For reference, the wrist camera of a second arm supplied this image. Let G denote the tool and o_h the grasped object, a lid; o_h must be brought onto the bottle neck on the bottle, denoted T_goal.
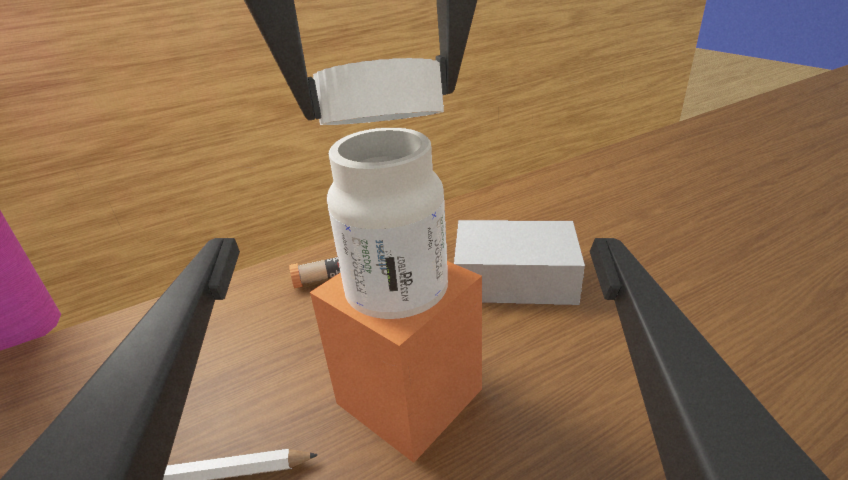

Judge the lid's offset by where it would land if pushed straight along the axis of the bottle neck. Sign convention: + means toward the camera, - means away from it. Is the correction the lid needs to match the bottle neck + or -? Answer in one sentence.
The correction is -.
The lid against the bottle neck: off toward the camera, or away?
toward the camera
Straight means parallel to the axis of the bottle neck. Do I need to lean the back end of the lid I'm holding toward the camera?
Yes.
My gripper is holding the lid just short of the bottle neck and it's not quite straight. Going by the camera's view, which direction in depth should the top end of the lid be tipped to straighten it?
Toward the camera
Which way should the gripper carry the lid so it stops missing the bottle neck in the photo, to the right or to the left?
It should carry it to the left.
